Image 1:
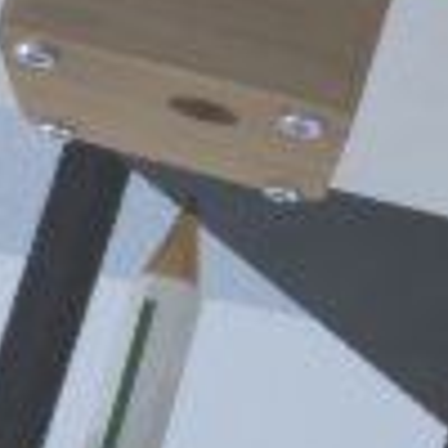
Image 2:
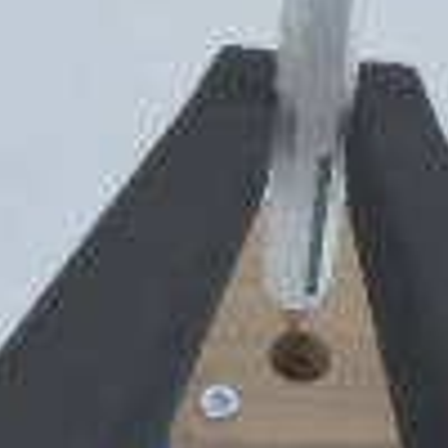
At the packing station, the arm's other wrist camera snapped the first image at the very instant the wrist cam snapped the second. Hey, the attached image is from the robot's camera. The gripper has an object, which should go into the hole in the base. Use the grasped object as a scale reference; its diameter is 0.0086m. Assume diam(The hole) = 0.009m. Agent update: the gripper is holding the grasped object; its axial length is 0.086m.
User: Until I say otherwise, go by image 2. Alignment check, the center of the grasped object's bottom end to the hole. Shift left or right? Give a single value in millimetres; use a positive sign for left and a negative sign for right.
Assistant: -1.5
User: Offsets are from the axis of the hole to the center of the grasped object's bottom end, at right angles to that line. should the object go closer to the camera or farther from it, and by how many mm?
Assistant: farther from the camera, 4.2 mm
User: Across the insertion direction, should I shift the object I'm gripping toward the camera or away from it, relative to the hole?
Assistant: I should shift it away from the camera.
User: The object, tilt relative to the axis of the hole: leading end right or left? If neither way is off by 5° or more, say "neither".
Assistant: neither
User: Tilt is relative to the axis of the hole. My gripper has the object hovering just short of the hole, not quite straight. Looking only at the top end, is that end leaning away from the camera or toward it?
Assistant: Toward the camera.
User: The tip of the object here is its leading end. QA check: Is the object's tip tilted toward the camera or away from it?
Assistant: The tip is tilted 9° away from the camera.
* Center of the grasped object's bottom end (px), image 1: [194, 195]
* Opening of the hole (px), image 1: [203, 110]
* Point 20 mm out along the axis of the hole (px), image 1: [154, 267]
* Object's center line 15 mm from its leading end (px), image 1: [161, 312]
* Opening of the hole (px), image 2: [299, 356]
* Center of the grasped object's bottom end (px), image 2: [292, 328]
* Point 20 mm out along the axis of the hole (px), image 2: [311, 262]
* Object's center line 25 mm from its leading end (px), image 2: [302, 227]
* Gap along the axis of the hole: 11.2 mm
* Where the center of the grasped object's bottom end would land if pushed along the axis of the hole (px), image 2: [286, 379]
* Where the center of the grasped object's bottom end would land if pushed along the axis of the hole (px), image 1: [222, 106]
